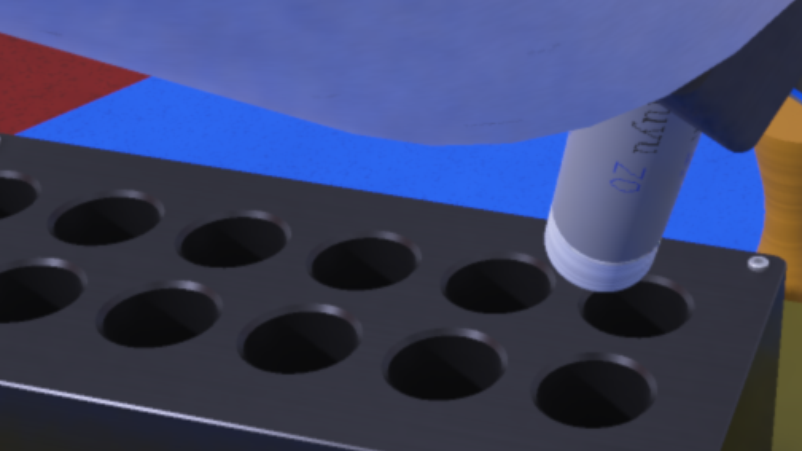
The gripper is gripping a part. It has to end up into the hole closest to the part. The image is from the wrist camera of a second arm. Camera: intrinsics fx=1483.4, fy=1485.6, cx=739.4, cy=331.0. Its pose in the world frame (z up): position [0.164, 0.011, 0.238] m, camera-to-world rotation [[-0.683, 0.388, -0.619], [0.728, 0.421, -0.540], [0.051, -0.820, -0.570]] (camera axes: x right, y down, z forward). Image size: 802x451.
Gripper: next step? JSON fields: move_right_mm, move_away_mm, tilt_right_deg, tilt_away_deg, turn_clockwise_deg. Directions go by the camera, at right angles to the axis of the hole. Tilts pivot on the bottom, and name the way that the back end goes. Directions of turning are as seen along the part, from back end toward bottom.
{"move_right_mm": -1.1, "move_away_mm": -3.4, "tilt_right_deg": -9, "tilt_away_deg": 29, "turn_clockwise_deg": 0}

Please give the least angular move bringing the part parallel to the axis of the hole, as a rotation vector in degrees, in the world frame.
[28, -13, 0]

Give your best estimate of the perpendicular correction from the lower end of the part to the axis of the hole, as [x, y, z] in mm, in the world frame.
[3.1, 1.8, 0.0]

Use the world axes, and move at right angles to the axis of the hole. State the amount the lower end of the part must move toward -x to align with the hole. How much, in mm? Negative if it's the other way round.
-3
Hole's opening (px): (594, 389)
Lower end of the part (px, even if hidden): (599, 245)
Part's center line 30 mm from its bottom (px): (629, 149)
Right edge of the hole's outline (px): (651, 388)
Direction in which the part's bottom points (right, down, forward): [-0.23, 0.43, 0.87]
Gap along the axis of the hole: 28 mm
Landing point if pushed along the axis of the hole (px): (600, 377)
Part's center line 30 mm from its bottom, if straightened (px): (599, 82)
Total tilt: 30.5°
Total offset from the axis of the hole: 4 mm
